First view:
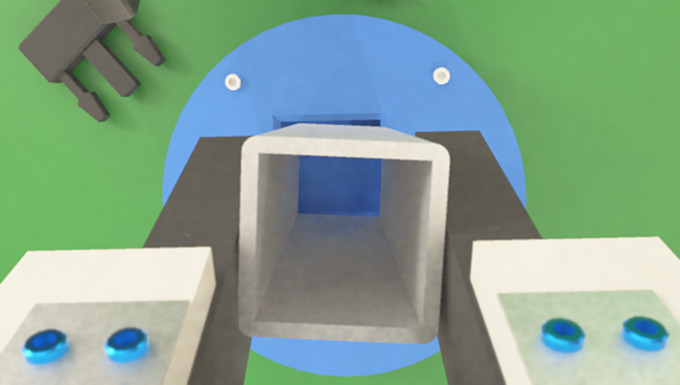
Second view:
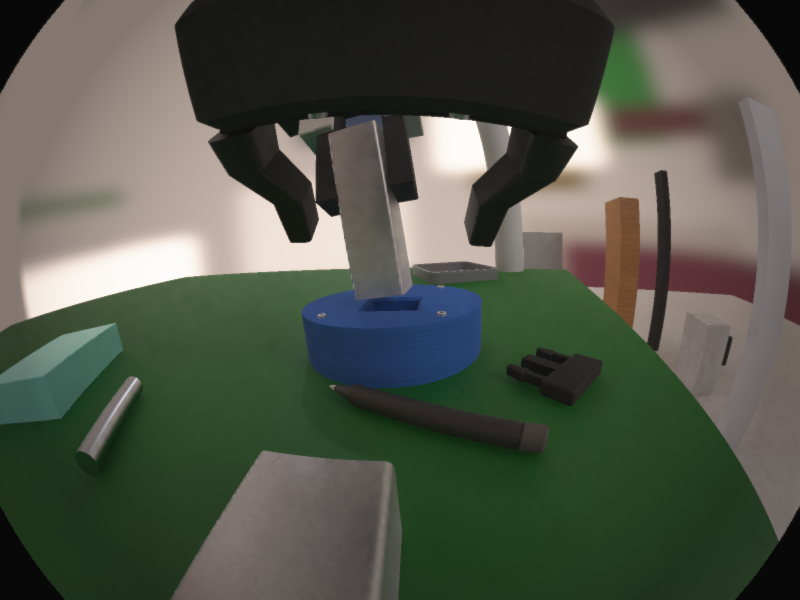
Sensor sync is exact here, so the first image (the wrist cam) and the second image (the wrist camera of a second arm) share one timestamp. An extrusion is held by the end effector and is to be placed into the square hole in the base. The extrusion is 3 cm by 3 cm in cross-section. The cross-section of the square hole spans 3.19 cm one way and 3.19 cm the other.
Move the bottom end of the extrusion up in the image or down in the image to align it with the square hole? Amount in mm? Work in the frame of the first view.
Up, 0.3 mm

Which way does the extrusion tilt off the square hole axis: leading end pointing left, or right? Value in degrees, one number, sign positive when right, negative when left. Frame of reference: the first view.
-6.1

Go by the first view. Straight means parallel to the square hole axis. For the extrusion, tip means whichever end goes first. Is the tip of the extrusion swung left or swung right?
It's swung left.

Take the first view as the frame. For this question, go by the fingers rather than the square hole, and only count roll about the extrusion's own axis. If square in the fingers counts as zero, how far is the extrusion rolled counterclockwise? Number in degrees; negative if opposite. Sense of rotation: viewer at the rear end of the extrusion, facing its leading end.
-3.9

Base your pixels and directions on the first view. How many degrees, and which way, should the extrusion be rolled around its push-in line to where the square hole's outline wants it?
3.9° counterclockwise.

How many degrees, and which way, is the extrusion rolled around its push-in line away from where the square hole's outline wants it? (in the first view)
3.9° clockwise.

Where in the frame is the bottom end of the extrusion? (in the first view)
(340, 174)

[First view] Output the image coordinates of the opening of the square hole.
(330, 171)

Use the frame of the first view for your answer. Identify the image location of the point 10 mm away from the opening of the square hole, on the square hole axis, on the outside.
(326, 174)

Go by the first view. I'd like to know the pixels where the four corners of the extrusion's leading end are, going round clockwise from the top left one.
(293, 123), (392, 127), (386, 225), (289, 220)

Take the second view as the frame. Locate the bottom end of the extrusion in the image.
(385, 292)

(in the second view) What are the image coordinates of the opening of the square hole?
(392, 303)

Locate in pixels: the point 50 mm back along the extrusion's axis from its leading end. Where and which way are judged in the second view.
(371, 211)

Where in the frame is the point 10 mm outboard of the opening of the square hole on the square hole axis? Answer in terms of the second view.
(391, 287)

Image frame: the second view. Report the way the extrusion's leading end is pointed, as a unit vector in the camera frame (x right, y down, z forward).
[0.16, 0.97, 0.20]

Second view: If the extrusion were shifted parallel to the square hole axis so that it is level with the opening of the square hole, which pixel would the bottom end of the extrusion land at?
(386, 303)

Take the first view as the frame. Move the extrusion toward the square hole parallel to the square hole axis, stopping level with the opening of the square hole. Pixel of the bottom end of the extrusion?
(342, 172)

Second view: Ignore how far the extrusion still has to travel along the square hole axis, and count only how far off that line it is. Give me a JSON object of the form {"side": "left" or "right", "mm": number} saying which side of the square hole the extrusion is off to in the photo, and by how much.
{"side": "left", "mm": 3.7}

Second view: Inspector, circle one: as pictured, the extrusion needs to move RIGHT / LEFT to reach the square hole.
Right
